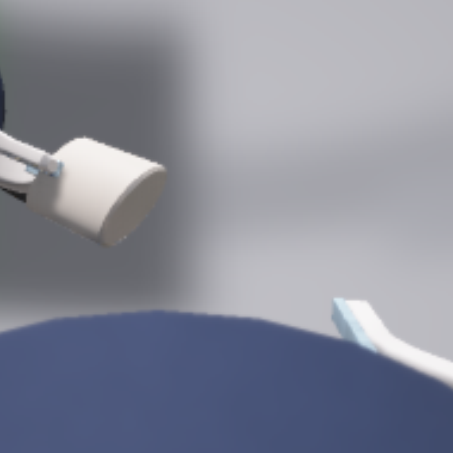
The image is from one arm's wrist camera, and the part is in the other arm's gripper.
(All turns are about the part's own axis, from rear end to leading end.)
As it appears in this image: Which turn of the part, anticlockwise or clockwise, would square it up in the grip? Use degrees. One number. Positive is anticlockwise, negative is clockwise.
+16
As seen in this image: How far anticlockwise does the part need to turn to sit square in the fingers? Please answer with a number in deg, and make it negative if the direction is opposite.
+16
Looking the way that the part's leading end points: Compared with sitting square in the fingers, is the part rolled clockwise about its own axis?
No
